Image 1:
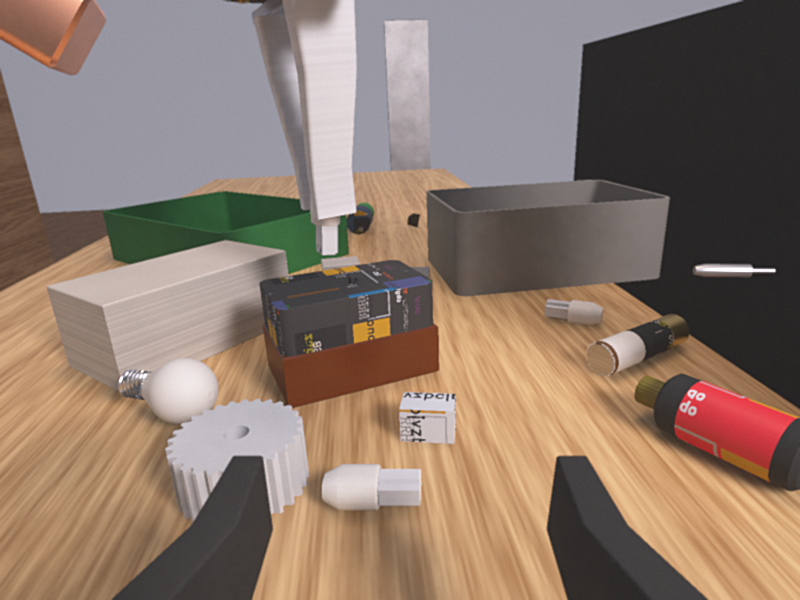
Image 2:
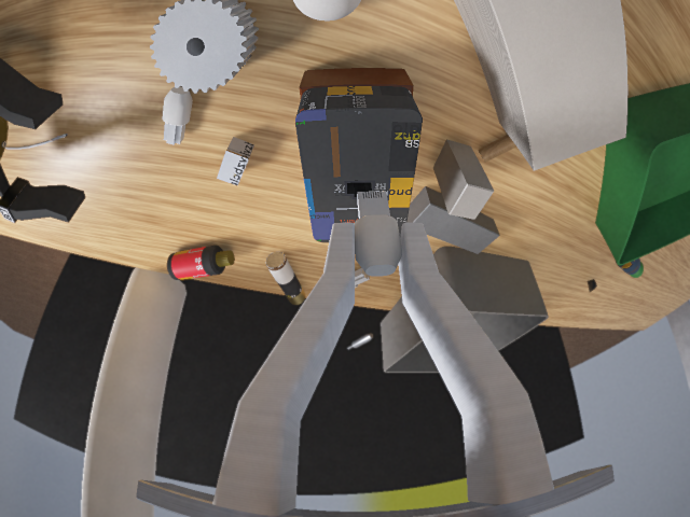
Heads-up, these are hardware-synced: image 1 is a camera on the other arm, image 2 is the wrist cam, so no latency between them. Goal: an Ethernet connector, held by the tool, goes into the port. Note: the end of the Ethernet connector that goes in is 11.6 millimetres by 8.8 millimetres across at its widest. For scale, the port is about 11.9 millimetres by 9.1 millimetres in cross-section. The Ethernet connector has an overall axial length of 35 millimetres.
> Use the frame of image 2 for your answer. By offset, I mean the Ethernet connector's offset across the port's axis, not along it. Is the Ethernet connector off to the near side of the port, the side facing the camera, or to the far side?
near

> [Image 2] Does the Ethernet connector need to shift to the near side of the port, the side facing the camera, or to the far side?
far

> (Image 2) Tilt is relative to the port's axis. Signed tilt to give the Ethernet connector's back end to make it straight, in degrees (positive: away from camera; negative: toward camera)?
-5°

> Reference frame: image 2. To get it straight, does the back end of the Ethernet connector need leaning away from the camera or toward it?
Toward the camera

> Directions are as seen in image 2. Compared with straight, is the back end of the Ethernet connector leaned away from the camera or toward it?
Away from the camera

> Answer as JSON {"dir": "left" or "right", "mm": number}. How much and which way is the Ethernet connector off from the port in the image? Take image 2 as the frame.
{"dir": "right", "mm": 5}
